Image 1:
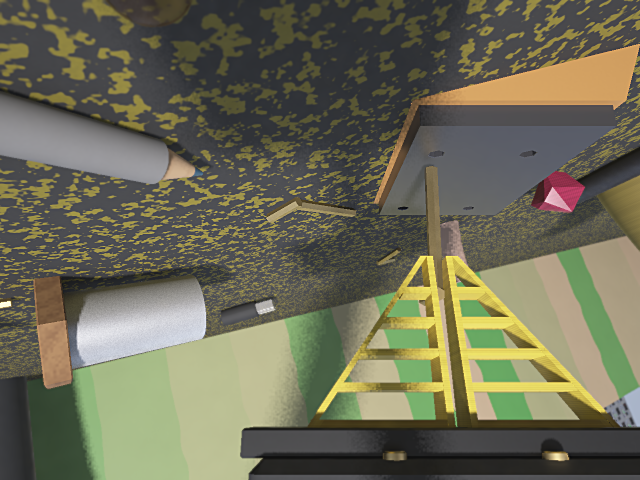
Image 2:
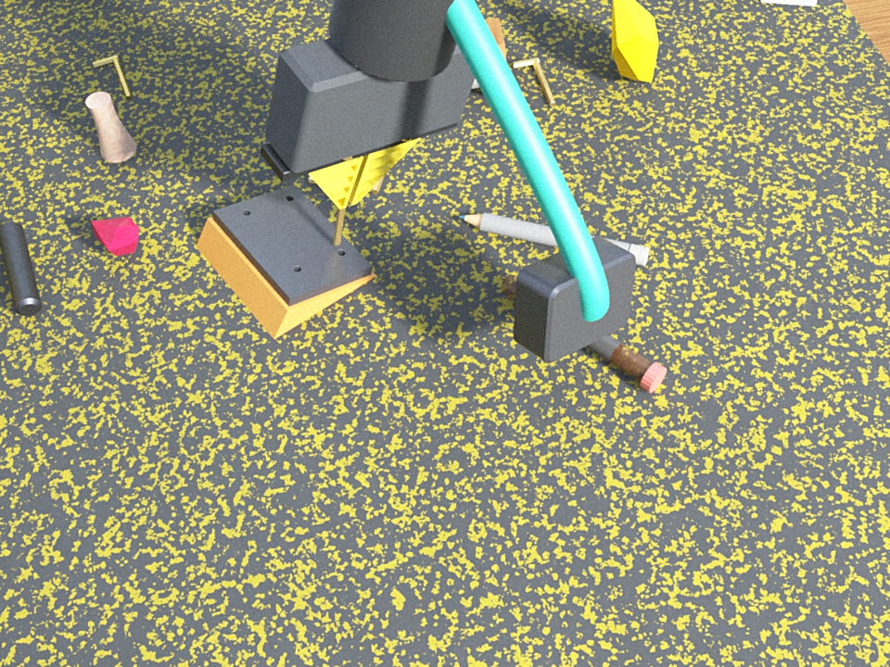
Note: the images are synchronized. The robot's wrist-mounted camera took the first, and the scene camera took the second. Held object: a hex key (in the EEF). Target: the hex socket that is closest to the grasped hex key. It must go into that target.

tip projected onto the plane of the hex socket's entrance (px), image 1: [430, 162]
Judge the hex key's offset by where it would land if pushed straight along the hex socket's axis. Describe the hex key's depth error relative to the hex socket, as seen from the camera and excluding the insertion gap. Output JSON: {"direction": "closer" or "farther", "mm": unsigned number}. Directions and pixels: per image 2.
{"direction": "farther", "mm": 4}
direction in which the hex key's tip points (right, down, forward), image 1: [0.03, -0.97, 0.25]
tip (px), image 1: [430, 168]
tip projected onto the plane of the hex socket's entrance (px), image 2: [336, 246]
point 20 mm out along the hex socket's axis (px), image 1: [441, 219]
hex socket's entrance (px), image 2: [341, 252]
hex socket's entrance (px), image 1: [436, 154]
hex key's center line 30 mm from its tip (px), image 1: [435, 264]
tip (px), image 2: [336, 243]
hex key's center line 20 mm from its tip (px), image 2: [340, 213]
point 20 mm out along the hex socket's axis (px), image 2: [345, 223]
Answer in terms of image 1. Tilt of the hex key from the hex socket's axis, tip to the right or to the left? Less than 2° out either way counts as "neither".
neither
